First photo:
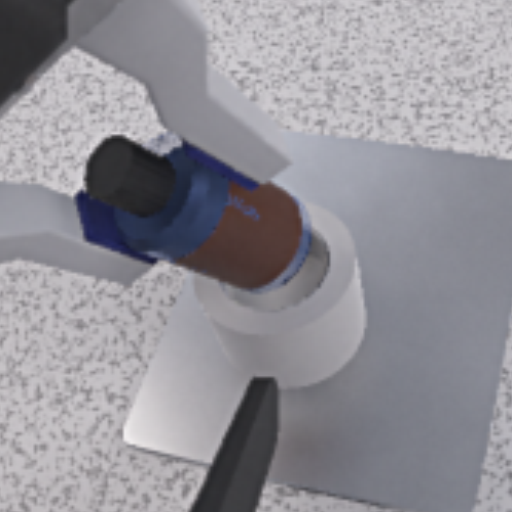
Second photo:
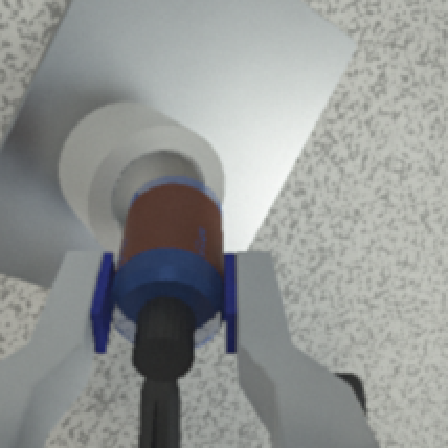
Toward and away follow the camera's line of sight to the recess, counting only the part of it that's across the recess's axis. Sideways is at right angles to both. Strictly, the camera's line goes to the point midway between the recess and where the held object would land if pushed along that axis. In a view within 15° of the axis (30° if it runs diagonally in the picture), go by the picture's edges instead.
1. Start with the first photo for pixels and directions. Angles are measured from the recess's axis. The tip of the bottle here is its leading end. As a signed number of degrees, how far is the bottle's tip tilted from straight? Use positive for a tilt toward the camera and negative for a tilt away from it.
-10°
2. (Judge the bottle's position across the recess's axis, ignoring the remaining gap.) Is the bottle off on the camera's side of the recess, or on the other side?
the camera's side
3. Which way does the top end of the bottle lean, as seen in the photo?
Left
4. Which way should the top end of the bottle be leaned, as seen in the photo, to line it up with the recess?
Right
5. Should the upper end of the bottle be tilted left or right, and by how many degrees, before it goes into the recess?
Right, 27 degrees
